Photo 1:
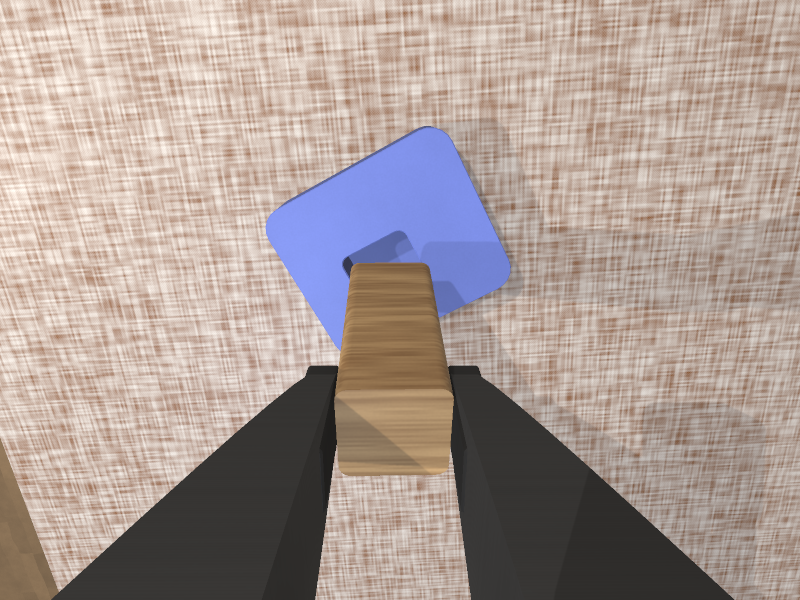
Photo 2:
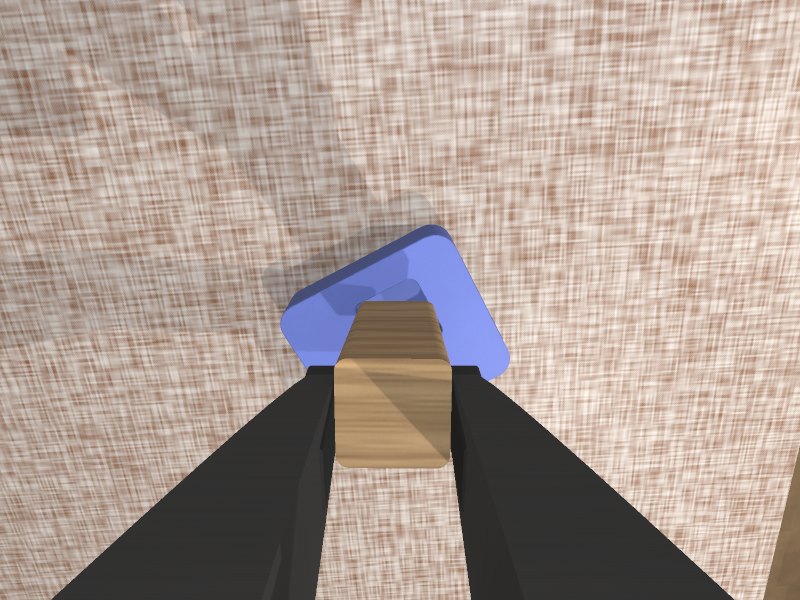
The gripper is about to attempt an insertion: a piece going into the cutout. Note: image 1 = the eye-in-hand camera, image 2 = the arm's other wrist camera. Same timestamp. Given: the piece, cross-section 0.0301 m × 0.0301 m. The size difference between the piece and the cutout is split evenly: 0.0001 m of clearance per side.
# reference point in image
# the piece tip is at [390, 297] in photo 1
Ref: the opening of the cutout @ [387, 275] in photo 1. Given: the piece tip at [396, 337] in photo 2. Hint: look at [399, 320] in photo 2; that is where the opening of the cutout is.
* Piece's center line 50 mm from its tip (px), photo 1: [392, 376]
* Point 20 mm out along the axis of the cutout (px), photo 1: [387, 290]
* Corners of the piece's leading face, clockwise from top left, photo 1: [350, 262], [430, 262], [427, 330], [353, 330]
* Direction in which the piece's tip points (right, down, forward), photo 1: [-0.03, -0.48, 0.88]
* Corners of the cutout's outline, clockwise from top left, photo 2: [352, 307], [413, 276], [444, 333], [385, 362]
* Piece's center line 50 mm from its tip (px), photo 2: [394, 381]
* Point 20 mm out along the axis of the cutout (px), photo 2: [399, 339]
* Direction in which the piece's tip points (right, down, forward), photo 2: [0.01, -0.18, 0.98]
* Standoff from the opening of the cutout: 22.8 mm
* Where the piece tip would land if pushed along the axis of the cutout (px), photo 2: [396, 316]
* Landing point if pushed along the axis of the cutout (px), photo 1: [390, 279]
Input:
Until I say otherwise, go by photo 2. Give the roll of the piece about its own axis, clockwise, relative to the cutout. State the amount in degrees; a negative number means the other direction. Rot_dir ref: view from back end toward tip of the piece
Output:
28
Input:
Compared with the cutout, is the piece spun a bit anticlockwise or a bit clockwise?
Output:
clockwise
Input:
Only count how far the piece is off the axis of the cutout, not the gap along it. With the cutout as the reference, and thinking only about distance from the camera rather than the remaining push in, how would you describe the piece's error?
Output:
Closer to the camera than the target
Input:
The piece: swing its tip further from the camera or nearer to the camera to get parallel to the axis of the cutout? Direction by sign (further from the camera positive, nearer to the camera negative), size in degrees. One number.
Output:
-9
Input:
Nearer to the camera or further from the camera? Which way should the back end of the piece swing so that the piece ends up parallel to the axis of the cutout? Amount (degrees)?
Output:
Further, 9°
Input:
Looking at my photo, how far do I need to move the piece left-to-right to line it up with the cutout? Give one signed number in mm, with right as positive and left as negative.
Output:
+1.2 mm
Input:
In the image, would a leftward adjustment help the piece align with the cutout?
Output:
No
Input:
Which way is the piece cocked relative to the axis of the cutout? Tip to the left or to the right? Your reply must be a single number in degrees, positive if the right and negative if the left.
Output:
1
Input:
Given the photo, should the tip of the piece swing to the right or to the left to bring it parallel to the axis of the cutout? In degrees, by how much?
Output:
Left, 1°
